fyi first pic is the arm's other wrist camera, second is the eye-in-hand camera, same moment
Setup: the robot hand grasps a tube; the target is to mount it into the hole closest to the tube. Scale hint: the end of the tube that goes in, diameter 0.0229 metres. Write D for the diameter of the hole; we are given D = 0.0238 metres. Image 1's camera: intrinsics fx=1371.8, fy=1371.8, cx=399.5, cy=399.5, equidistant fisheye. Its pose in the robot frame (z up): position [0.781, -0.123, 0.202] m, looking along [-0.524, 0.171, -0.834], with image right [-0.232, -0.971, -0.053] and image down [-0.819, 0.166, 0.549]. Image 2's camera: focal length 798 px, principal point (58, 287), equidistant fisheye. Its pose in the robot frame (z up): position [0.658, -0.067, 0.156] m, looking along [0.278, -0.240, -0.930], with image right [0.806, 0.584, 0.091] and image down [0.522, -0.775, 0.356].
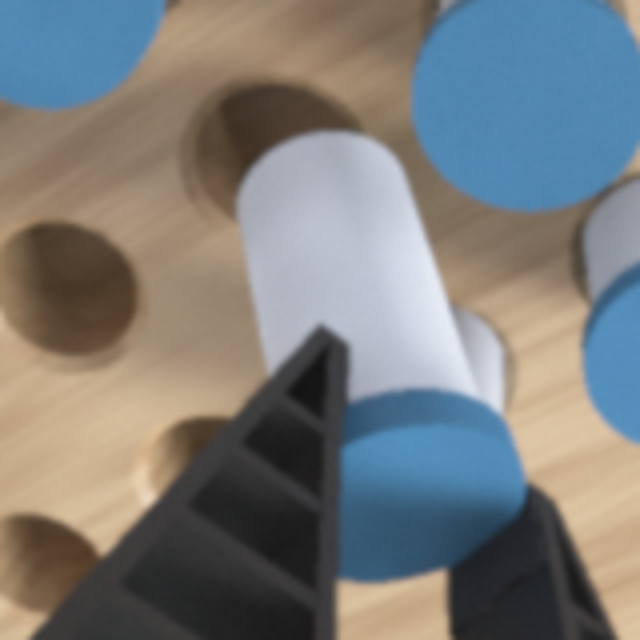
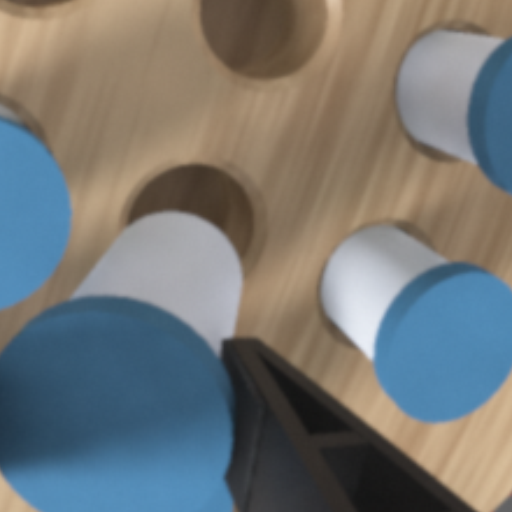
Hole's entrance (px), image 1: (274, 166)
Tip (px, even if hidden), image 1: (321, 196)
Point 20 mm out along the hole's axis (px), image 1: (254, 228)
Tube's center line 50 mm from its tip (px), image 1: (396, 483)
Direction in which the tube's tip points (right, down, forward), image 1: [-0.21, -0.73, 0.65]
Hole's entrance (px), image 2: (194, 231)
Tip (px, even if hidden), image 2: (174, 277)
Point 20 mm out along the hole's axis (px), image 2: (226, 268)
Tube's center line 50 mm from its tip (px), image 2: (109, 416)
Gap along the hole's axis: 9.8 mm
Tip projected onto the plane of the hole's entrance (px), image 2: (161, 258)
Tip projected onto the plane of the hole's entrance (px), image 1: (328, 167)
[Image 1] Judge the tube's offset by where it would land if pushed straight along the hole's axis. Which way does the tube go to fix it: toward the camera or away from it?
Away from the camera, 2.2 mm.
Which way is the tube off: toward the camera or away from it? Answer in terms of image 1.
Toward the camera, 2.2 mm.
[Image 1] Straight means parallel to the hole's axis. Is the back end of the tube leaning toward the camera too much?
No
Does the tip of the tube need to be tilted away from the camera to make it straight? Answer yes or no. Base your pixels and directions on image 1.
yes
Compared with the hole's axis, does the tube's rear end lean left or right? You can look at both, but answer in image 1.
Right
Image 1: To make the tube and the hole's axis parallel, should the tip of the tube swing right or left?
Right
